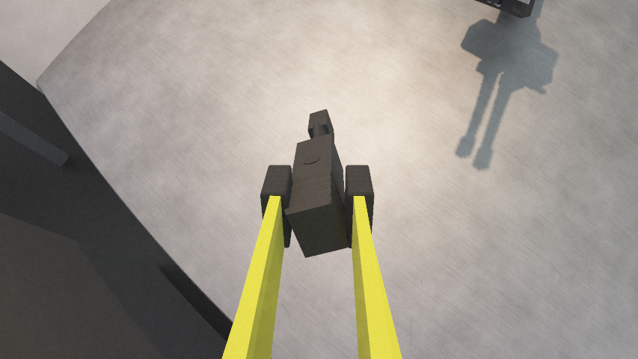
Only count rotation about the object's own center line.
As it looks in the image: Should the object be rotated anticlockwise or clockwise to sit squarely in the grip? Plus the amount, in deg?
Clockwise, 17°
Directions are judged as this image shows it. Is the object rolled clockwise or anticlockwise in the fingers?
Anticlockwise
